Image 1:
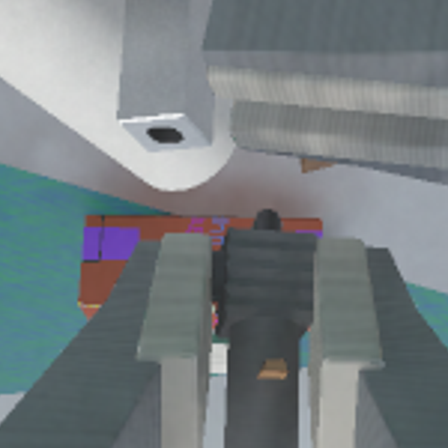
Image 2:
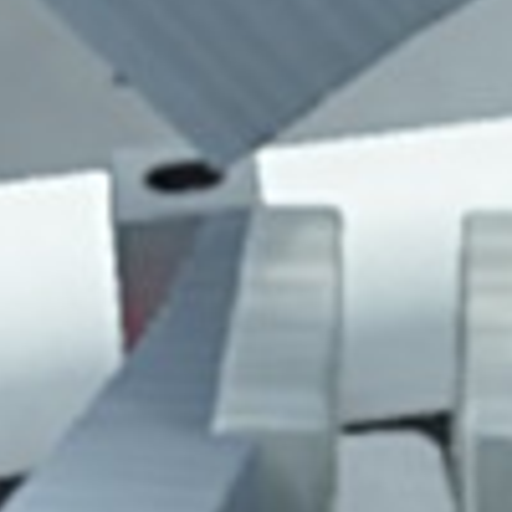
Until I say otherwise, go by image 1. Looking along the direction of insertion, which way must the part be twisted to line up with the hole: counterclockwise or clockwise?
counterclockwise

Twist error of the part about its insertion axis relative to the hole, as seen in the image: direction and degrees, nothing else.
clockwise 25.7°

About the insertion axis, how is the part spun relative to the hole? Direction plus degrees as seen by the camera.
CW 25.7°

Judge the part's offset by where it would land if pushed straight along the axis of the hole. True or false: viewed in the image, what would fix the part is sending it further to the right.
False

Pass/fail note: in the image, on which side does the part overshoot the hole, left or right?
Right

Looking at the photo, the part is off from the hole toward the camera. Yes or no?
Yes

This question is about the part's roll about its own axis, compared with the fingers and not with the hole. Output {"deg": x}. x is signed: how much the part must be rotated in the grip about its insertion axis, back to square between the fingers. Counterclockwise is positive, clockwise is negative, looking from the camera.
{"deg": 7.7}

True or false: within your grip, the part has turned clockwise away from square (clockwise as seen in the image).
True
